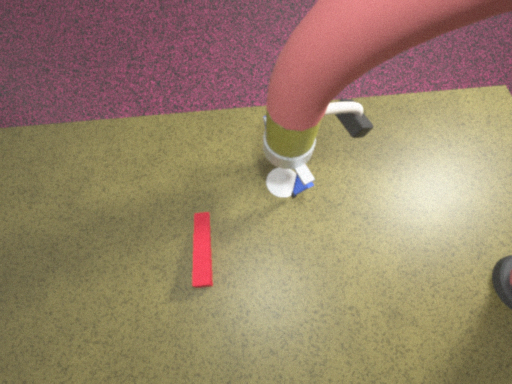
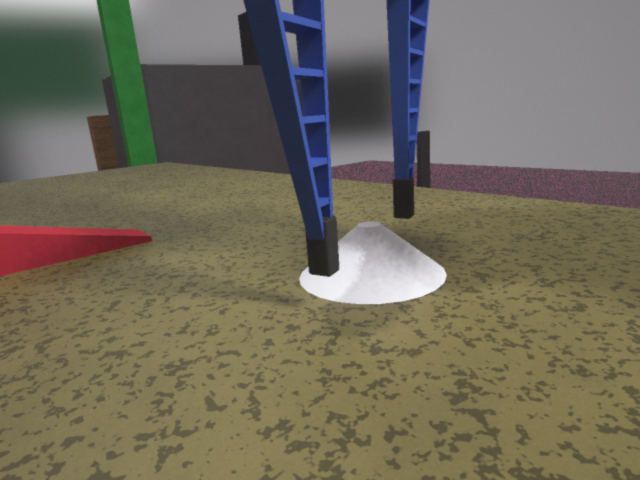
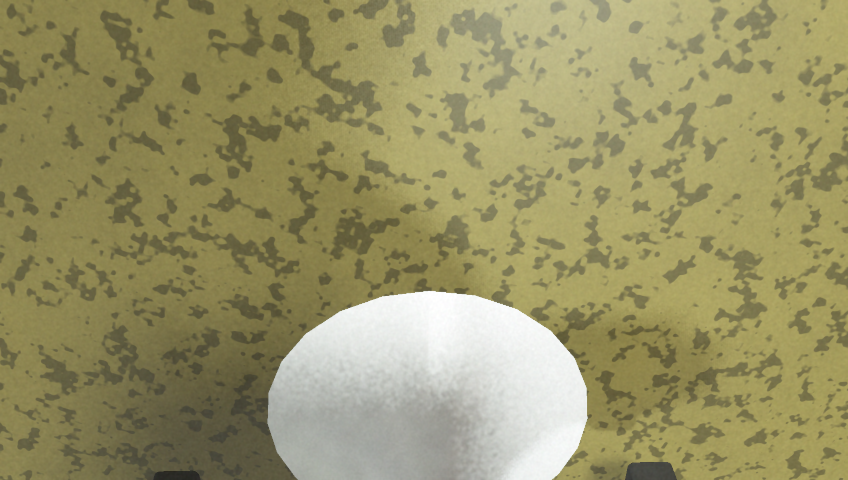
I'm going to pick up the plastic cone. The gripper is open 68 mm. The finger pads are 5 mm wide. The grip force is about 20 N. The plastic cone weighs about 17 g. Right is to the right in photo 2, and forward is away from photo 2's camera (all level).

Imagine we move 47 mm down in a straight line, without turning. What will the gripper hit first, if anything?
The table
